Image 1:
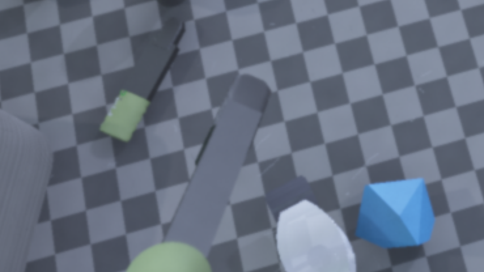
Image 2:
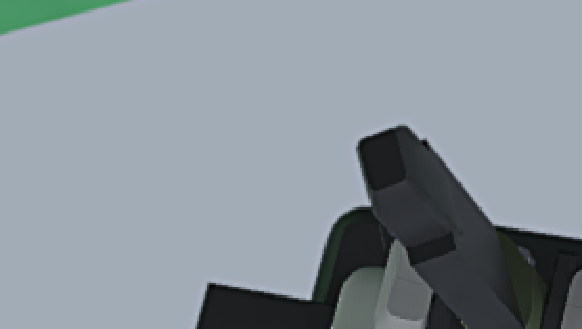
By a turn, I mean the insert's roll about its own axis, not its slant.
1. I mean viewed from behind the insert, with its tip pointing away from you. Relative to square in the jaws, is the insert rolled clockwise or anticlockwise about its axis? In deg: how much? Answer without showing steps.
Clockwise, 29°
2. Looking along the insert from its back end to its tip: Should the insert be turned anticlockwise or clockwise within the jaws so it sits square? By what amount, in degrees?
Anticlockwise, 29°
